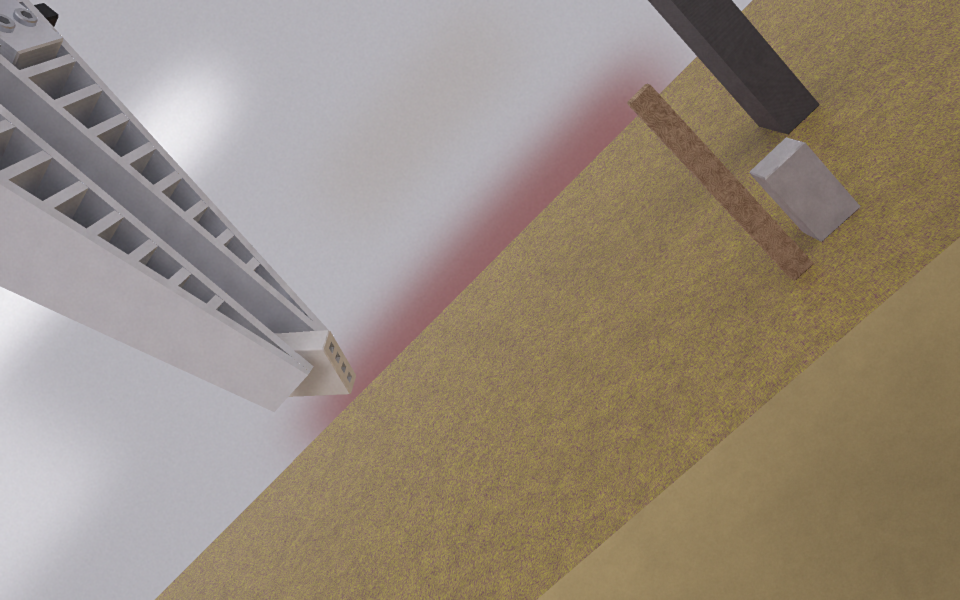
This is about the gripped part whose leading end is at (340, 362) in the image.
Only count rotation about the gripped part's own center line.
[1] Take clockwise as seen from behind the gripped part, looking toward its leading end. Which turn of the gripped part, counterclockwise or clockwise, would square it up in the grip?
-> counterclockwise
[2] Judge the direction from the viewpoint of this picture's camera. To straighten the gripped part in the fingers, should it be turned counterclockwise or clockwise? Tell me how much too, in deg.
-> 18 degrees clockwise
